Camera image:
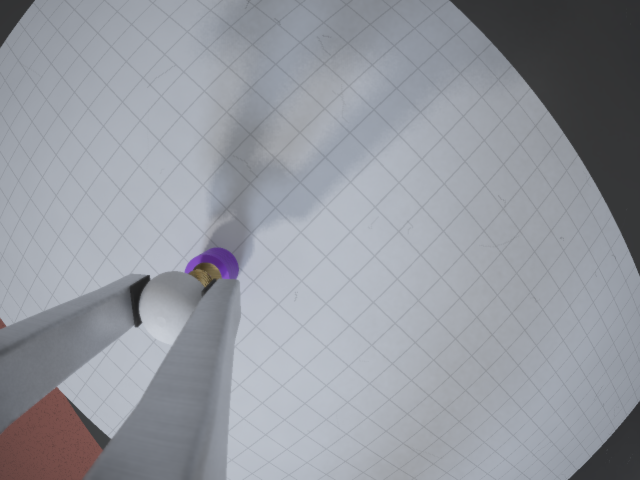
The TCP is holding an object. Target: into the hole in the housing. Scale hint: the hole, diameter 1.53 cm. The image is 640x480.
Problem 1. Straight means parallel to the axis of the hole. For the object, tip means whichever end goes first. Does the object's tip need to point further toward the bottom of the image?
Yes

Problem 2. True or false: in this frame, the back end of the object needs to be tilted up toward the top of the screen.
True
